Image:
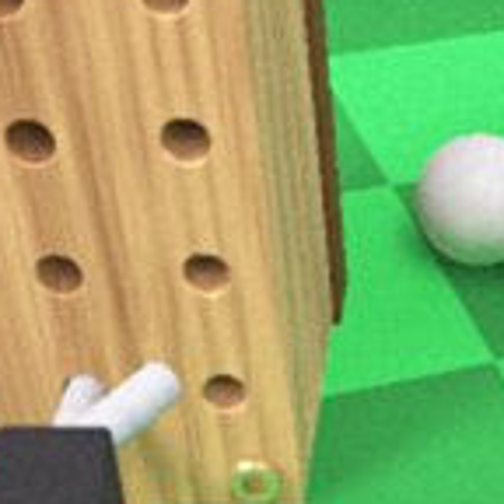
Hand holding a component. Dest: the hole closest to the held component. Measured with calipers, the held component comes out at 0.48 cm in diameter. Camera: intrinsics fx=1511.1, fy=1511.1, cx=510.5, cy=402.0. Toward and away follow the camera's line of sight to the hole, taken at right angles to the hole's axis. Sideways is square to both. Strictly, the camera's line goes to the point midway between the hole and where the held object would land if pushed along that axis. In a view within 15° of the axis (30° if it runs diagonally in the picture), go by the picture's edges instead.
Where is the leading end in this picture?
(162,383)

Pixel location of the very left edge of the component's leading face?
(145,369)

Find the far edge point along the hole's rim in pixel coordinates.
(200,293)

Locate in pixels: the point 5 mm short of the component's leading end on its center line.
(129,409)

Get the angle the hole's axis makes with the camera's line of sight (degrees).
33

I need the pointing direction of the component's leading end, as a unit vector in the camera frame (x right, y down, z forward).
[0.50, -0.53, 0.68]

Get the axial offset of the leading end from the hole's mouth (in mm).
28.1

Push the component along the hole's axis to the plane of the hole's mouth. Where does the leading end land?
(206,243)

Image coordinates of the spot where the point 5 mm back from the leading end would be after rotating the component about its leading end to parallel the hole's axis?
(153,412)

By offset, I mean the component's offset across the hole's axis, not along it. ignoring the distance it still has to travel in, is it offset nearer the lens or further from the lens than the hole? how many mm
nearer the lens, 4.3 mm

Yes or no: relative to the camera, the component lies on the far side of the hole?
No

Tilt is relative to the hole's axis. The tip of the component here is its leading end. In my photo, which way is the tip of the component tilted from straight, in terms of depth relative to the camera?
Toward the camera

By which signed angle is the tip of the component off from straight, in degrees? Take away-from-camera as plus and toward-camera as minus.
-13°
